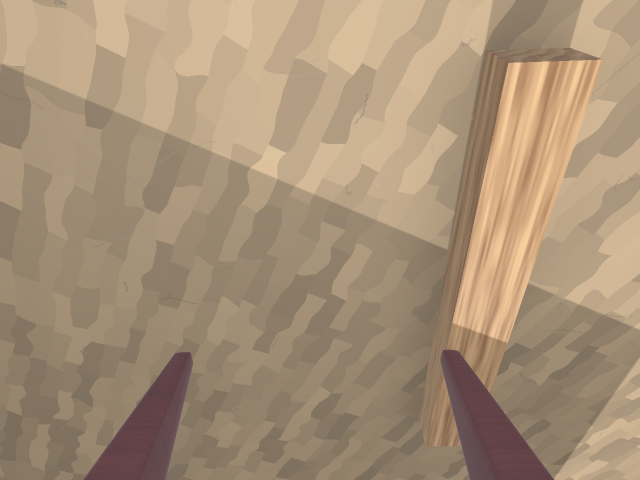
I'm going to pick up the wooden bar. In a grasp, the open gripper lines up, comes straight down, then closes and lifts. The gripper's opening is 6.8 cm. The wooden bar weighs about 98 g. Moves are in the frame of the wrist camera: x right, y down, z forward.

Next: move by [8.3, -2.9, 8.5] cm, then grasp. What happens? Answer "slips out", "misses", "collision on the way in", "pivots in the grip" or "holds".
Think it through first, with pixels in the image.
Open fingertips: [420, 245] and [560, 244]
Their height above the table: 0.7 cm
Way in: clear.
The fingers overlap it by 1.5 cm from their tips.
Width at the pads: 3.0 cm
Once gripped, the pads press on it head-on.
Weight: about 98 g
Center of mass: [477, 302], 3.3 cm horizontally from the middle of where it's gripped
The pads can hold that.
Answer: holds

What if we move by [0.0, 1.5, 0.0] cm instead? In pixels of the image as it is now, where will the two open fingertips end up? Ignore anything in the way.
[192, 413] and [441, 411]

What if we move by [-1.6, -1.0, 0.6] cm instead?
[142, 317] and [379, 315]

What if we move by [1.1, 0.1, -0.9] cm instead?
[223, 370] and [493, 367]

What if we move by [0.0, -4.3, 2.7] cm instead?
[217, 207] and [417, 205]

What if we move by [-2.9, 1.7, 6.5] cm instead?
[171, 353] and [328, 351]

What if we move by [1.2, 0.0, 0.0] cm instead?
[236, 359] and [485, 356]
